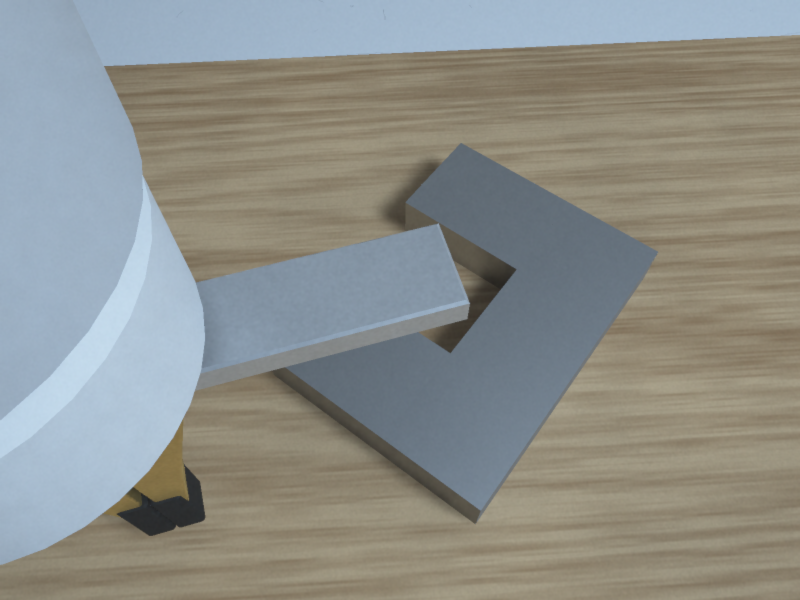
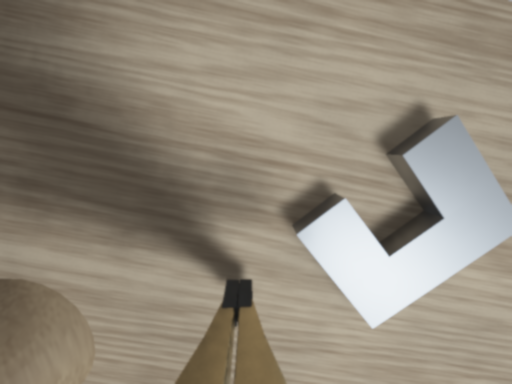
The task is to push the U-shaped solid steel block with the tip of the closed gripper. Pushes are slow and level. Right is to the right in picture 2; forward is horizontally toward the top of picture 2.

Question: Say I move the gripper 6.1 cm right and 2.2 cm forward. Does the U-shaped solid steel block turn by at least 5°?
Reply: No

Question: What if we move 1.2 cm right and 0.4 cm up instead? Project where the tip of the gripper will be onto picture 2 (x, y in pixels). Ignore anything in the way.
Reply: [262, 291]
